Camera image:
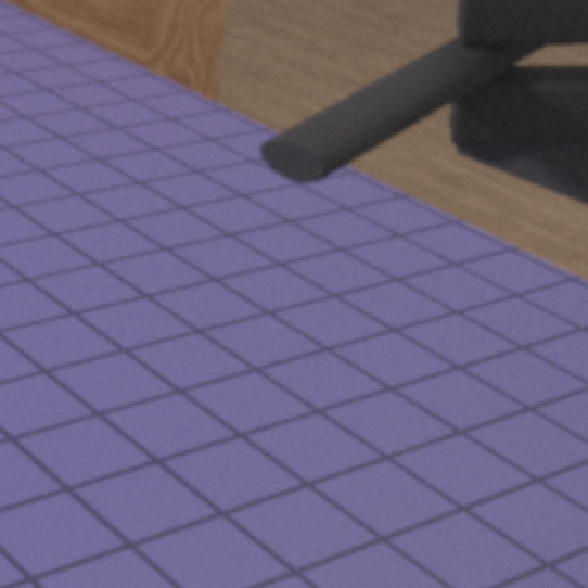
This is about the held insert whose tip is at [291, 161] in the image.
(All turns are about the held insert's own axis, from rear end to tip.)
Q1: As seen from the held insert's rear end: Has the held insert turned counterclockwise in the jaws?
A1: Yes
